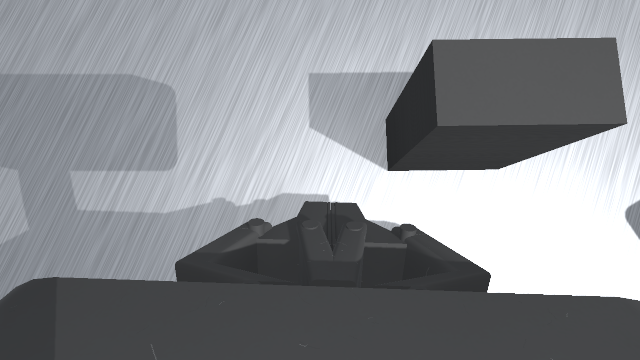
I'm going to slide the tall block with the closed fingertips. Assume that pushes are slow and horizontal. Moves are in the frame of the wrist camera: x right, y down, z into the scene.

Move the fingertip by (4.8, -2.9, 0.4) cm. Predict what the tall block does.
It slides along with almost no turn.
